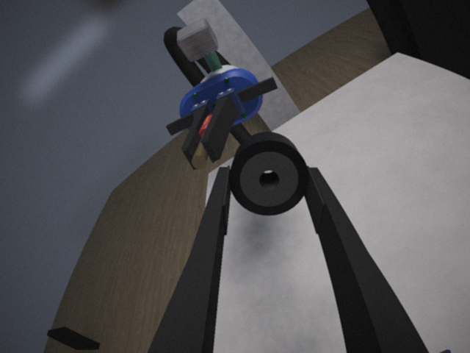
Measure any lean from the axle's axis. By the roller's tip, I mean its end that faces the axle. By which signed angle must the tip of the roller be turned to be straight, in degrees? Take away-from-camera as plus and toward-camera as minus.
-10°

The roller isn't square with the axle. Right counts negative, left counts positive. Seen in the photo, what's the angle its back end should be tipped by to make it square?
-3°

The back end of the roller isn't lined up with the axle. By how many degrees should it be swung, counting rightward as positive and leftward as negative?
+3°

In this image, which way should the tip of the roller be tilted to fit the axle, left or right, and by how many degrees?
Left, 3 degrees

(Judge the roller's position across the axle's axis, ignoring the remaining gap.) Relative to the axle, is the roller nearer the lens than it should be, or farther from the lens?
Nearer

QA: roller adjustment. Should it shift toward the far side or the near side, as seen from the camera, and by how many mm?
Far side, 5 mm

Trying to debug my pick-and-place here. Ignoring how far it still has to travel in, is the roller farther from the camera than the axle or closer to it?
Closer

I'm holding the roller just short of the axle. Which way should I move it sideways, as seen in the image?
Left.

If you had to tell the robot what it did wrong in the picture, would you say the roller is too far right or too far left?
I'd say it's too far right.

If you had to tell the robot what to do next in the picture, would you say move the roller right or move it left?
I'd say move it left.
